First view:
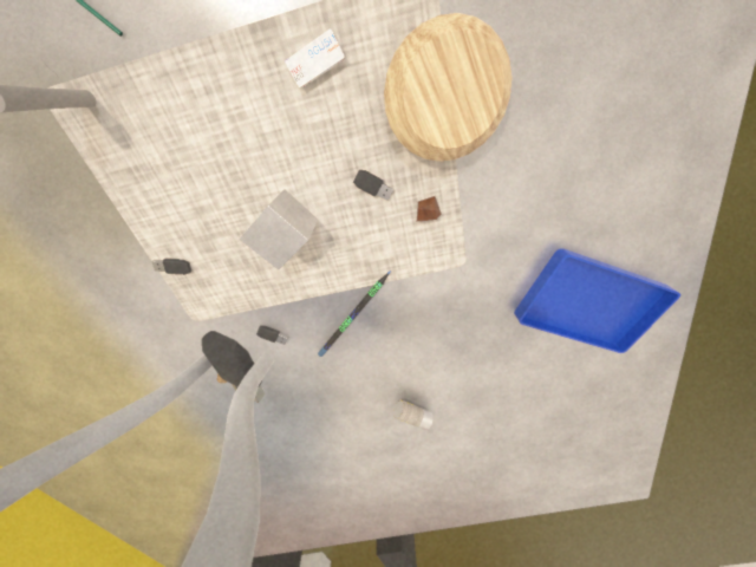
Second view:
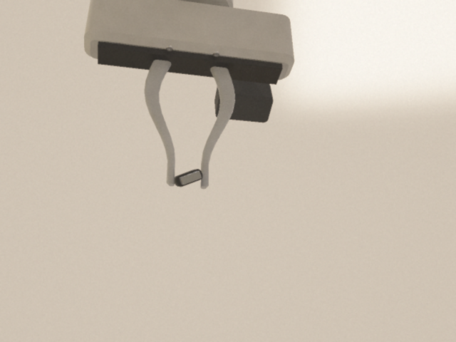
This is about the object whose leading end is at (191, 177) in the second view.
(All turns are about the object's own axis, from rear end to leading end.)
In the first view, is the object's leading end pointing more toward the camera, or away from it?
Away
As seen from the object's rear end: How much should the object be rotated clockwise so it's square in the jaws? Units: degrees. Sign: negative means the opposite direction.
-25
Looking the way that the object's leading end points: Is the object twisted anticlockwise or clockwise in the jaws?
Clockwise
